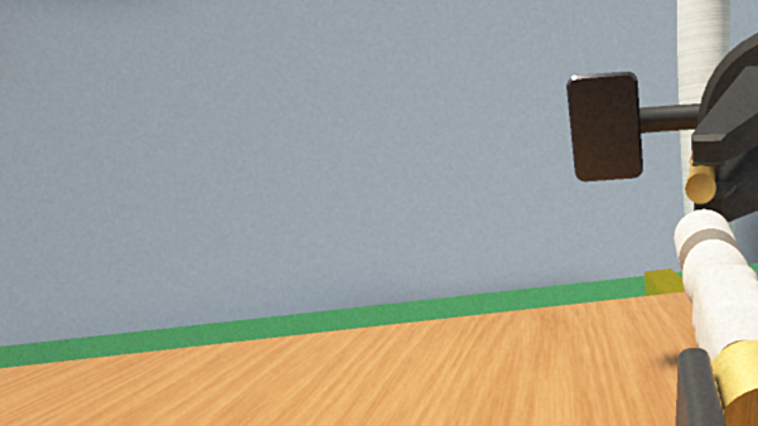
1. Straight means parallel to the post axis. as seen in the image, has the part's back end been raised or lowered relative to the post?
it's been lowered.

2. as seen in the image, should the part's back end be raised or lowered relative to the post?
it should be raised.

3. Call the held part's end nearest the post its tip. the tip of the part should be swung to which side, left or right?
right

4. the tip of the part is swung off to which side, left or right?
left

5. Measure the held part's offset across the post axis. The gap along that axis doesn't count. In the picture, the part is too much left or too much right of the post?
Too much right

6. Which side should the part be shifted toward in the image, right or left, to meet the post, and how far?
Left, 1 mm

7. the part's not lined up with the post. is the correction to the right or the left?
to the left

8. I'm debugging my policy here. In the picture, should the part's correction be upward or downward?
Upward
